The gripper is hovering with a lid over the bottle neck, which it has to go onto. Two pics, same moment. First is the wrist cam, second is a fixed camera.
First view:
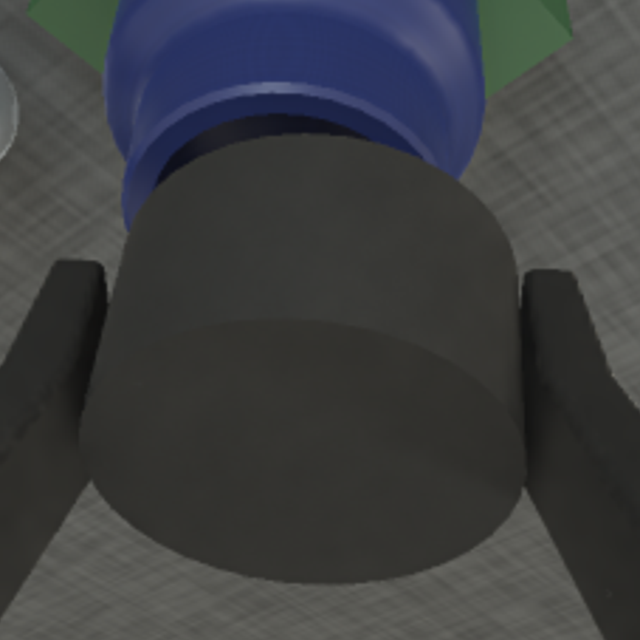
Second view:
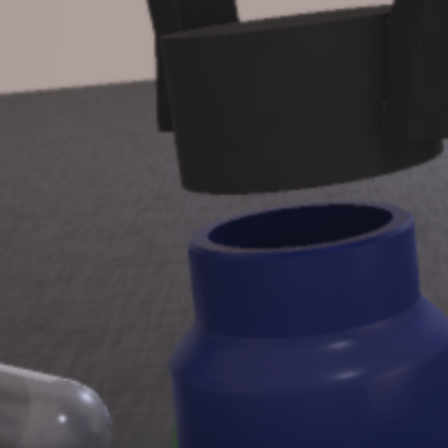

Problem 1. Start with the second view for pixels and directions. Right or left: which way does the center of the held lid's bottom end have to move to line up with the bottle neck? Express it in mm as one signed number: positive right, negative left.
-3.9

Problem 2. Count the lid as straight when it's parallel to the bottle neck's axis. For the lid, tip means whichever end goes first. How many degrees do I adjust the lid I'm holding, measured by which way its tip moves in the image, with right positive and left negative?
-2°

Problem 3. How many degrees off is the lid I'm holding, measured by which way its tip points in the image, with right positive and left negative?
2°

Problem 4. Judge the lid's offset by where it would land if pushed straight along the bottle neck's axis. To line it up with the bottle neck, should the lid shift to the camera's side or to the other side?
the other side

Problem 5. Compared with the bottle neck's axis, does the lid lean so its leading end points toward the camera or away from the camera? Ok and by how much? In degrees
1° toward

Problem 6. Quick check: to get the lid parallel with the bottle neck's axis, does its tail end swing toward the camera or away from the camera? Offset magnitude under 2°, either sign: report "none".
none
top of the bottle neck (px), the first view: (286, 223)
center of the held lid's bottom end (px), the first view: (320, 289)
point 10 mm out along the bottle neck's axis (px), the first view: (282, 271)
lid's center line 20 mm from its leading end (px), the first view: (309, 400)
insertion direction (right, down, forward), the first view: [0.02, -0.76, 0.65]
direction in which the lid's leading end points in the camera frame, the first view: [0.06, -0.76, 0.64]
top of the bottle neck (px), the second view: (301, 225)
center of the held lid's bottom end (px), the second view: (313, 166)
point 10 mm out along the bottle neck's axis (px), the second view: (296, 179)
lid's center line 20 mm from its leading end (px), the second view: (301, 72)
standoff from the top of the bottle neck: 13.2 mm
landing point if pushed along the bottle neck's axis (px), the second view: (319, 226)
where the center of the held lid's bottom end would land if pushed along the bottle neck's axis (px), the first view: (323, 225)

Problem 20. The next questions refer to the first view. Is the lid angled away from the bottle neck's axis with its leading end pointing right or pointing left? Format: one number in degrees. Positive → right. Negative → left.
2

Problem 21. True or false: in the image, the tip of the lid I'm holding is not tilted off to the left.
True
